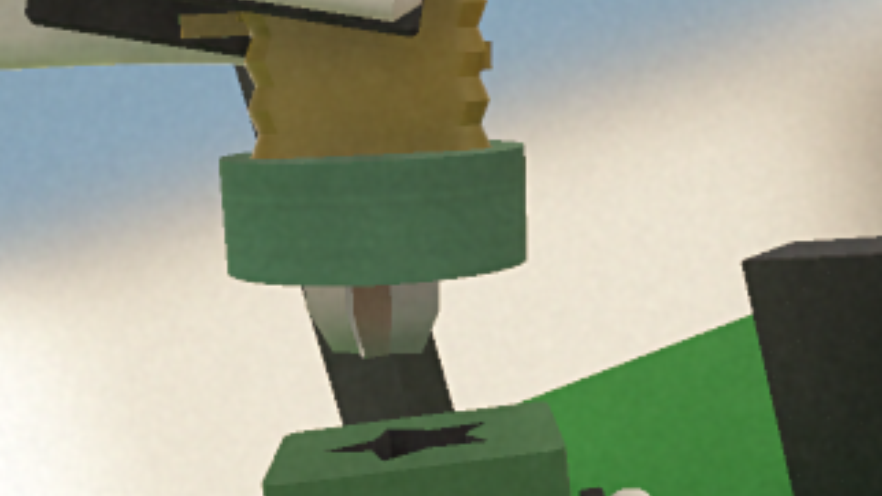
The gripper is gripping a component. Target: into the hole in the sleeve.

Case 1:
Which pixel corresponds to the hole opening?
(414, 440)
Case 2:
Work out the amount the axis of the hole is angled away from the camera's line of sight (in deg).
79°
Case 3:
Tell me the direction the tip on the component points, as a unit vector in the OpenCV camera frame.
[0.04, 0.95, 0.31]
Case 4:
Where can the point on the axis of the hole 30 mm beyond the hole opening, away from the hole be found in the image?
(369, 104)
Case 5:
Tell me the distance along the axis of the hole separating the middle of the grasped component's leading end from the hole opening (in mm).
8.3 mm
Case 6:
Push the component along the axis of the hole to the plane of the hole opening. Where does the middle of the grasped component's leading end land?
(394, 437)
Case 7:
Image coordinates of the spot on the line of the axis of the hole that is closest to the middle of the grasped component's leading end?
(402, 351)
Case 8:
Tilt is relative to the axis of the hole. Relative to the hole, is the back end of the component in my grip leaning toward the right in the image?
Yes
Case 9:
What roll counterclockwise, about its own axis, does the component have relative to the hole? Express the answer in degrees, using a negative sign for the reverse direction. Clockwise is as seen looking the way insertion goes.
0
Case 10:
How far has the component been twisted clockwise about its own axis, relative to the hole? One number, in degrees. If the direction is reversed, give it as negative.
0
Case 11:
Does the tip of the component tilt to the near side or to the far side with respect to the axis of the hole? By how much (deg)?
Far side, 3°
